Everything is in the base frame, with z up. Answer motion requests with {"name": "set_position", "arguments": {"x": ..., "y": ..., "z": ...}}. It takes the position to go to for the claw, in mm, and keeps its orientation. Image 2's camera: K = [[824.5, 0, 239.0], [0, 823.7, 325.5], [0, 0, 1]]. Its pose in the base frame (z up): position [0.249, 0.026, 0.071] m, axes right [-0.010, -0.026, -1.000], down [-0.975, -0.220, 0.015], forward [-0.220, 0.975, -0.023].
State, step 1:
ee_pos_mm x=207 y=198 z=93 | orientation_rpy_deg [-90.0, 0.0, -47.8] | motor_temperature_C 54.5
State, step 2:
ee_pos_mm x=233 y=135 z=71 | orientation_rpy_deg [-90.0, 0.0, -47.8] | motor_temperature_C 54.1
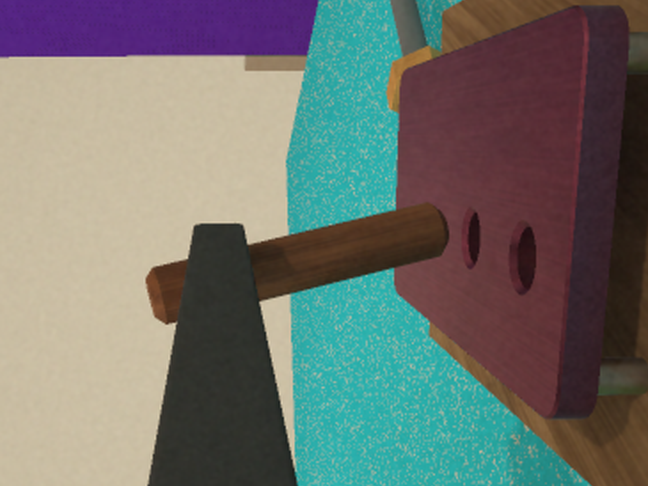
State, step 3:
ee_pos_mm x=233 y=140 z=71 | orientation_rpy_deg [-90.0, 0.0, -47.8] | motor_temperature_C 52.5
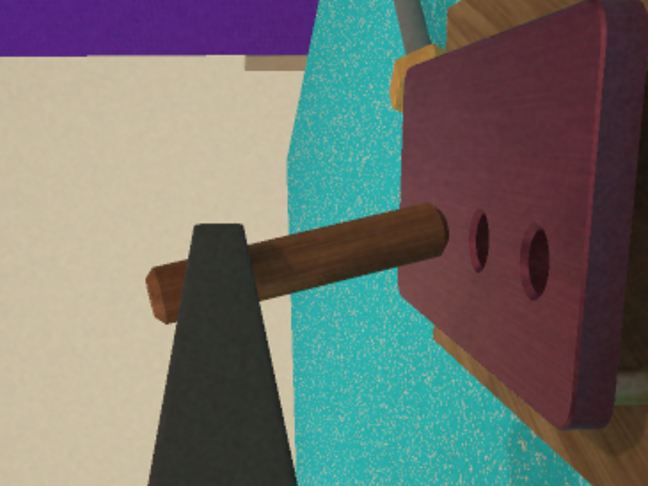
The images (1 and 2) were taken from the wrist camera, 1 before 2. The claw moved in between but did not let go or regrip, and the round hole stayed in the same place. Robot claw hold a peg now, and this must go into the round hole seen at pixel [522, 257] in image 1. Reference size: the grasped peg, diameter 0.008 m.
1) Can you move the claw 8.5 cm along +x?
{"name": "set_position", "arguments": {"x": 318, "y": 140, "z": 71}}

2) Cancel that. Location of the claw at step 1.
x=207 y=198 z=93

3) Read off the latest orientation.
[-90.0, 0.0, -47.8]
